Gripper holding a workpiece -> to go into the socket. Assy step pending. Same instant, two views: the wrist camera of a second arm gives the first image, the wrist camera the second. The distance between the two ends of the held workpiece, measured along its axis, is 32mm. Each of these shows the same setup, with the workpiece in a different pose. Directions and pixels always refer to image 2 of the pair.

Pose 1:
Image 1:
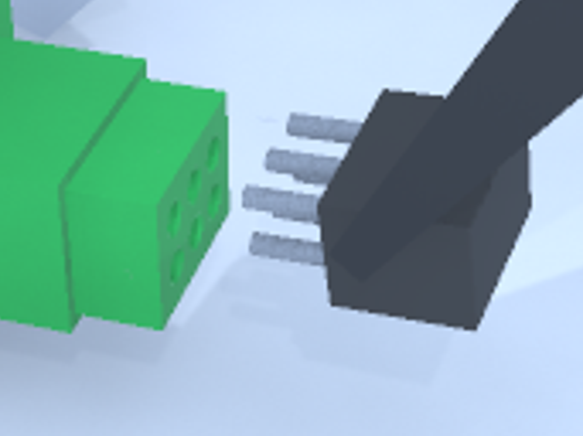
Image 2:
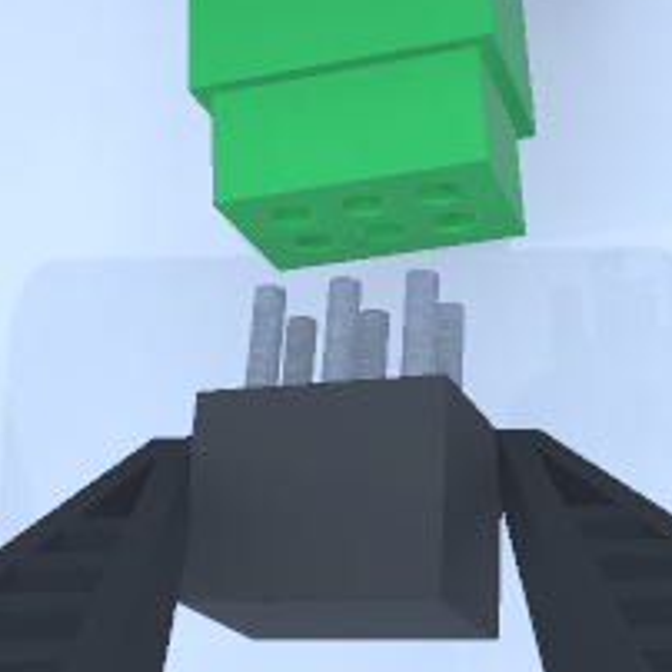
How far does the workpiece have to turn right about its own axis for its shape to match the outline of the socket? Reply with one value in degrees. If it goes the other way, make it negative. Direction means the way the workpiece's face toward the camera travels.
5

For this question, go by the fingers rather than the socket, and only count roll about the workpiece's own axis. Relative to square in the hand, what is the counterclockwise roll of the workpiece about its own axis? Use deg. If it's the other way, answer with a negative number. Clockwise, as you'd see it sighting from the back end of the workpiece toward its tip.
21

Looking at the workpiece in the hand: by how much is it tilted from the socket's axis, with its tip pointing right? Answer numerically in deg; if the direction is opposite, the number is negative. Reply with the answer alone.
6

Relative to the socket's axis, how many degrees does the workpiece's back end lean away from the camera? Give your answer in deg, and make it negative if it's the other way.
-4
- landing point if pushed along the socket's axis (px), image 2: (355, 196)
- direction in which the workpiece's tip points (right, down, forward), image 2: [0.08, -0.88, 0.46]

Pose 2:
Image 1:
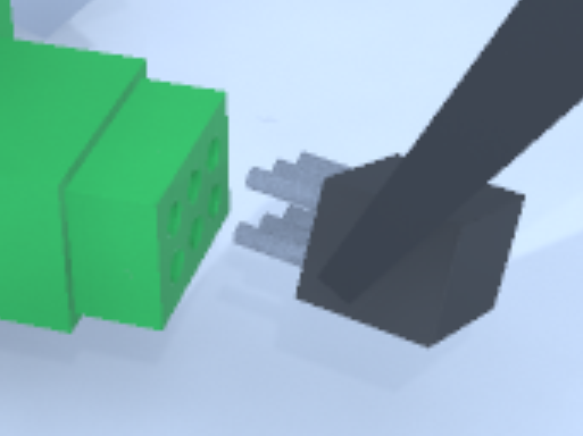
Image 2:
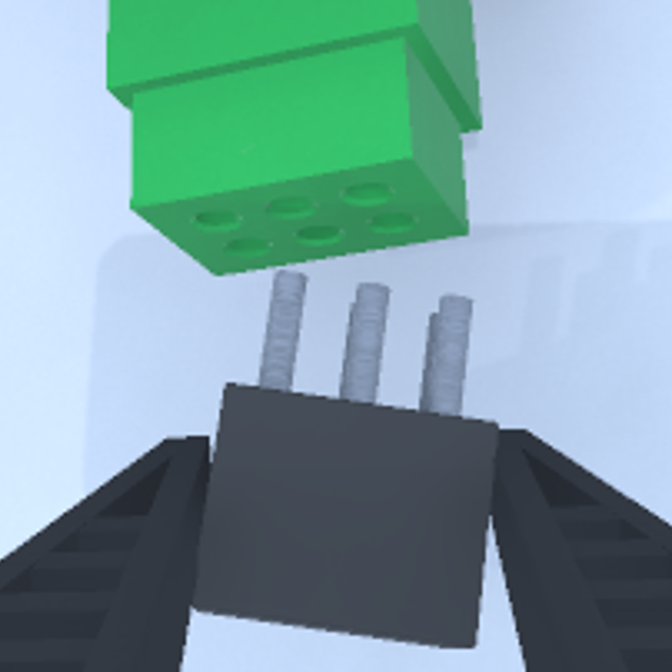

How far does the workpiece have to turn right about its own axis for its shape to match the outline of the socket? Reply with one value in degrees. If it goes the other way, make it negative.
-23

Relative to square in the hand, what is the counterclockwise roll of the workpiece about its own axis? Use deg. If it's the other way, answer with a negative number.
-4

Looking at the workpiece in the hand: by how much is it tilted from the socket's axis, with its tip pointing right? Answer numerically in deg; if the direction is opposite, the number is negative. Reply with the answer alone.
10

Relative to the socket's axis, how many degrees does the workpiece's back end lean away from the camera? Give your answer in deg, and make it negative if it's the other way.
6
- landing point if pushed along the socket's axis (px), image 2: (365, 213)
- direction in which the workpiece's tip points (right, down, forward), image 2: [0.14, -0.94, 0.30]
